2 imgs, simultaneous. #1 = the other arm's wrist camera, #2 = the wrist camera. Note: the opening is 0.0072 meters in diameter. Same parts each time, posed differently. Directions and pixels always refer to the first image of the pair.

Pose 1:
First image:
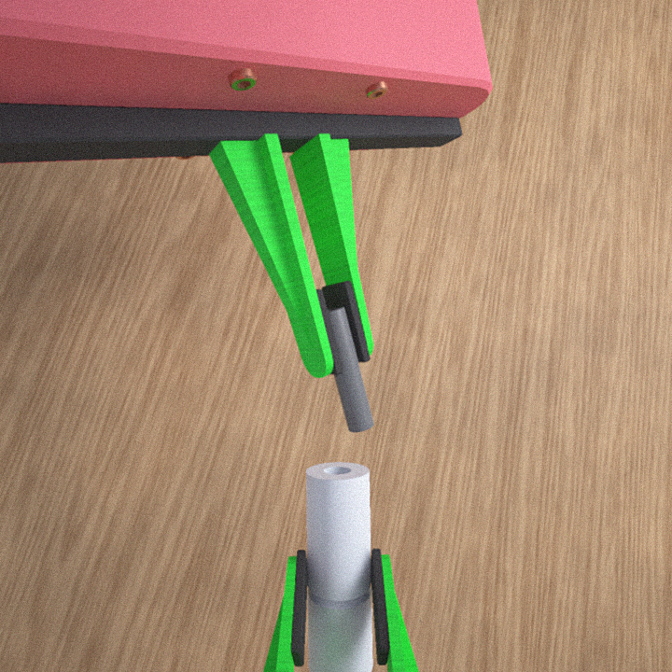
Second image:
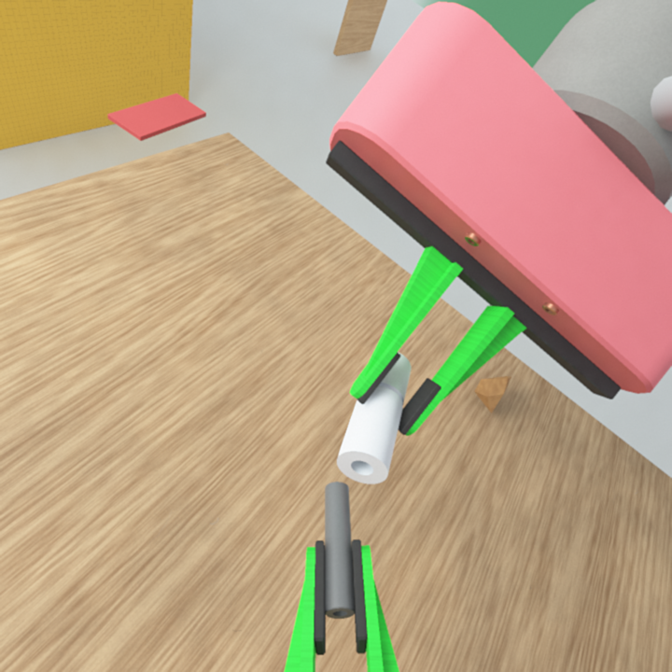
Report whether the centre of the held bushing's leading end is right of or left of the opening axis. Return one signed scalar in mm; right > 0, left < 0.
6.3
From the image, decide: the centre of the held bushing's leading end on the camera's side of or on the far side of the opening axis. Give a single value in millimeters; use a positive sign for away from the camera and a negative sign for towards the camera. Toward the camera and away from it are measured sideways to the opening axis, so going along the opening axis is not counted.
-0.3
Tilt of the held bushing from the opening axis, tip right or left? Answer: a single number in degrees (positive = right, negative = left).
13
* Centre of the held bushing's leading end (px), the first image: (361, 426)
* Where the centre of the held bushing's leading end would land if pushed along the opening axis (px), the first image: (361, 470)
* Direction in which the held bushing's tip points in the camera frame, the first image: [0.25, 0.96, 0.15]

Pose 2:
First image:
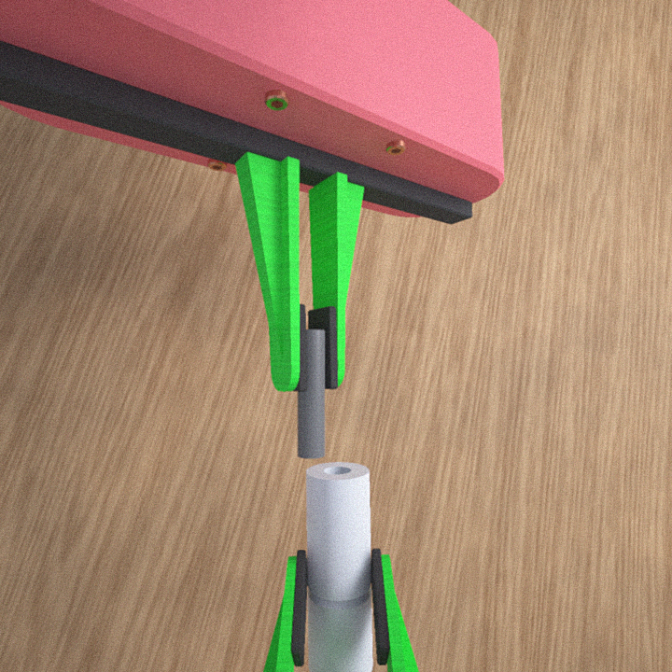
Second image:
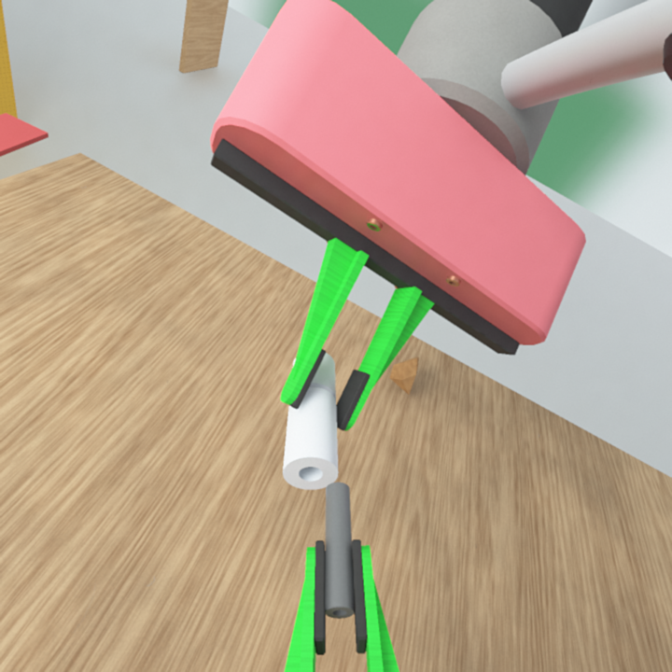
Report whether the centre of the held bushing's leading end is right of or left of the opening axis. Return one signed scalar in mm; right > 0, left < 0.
-6.7
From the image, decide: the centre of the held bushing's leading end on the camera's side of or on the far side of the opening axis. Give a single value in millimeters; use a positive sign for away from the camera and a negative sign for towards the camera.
-4.3
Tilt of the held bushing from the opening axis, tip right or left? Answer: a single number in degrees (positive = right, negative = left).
-1
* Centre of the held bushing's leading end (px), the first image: (311, 455)
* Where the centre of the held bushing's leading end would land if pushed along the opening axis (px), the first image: (311, 475)
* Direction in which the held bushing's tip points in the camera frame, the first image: [0.00, 1.00, -0.04]

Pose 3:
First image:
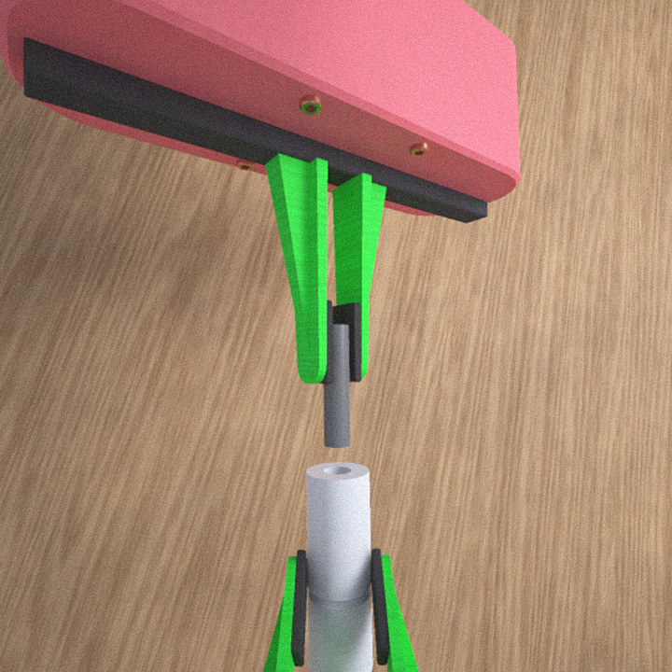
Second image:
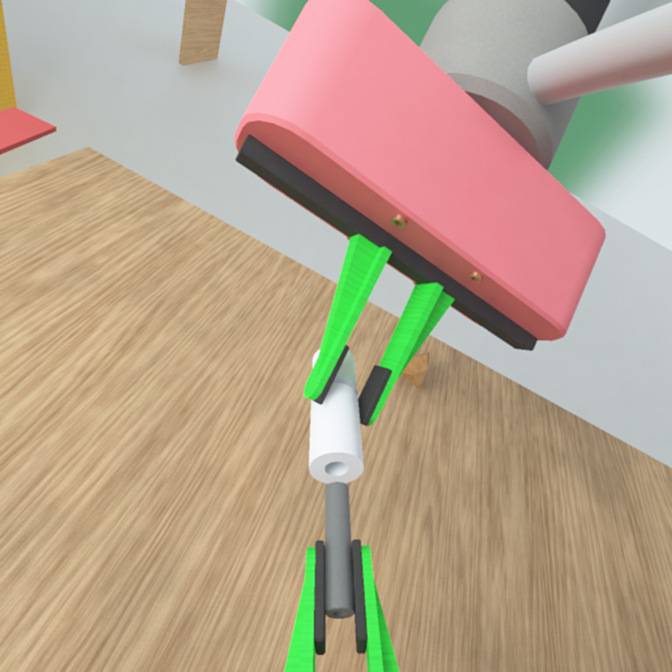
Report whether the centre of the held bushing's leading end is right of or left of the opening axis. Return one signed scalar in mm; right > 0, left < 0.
0.0
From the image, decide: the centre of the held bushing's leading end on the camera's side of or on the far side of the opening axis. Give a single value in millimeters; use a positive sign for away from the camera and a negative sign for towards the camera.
0.0
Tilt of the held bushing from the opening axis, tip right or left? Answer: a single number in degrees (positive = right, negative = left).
0
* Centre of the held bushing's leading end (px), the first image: (337, 444)
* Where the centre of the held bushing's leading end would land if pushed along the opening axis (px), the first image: (337, 470)
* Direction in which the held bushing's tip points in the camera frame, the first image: [0.02, 1.00, -0.04]

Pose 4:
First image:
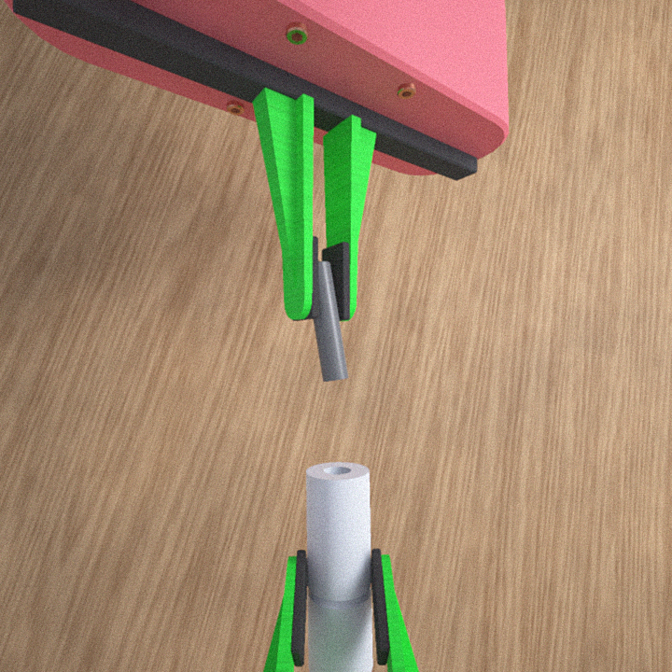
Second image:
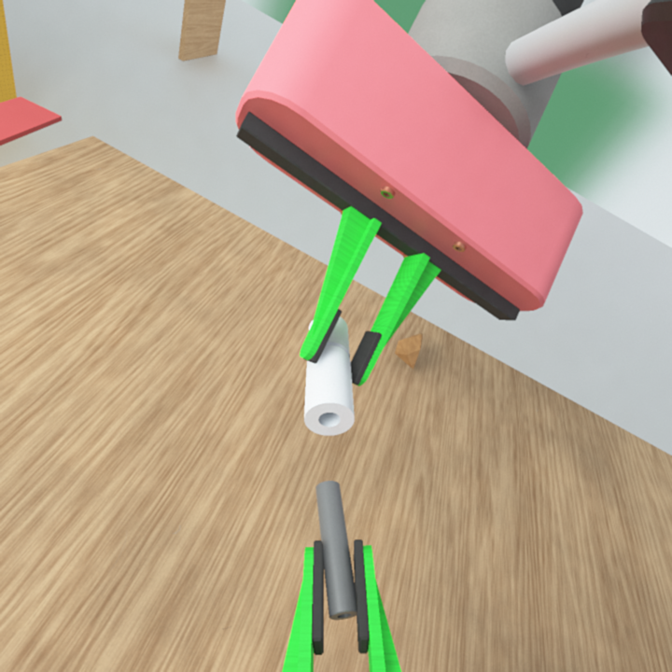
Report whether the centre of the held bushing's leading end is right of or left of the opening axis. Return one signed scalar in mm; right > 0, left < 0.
-0.1
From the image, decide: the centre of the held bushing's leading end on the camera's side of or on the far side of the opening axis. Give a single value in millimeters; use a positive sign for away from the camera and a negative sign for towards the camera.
1.4
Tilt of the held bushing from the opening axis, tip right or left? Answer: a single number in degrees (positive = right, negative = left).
8
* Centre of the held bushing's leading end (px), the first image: (335, 379)
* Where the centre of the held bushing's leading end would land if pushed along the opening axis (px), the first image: (337, 468)
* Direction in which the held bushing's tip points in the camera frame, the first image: [0.16, 0.99, -0.05]
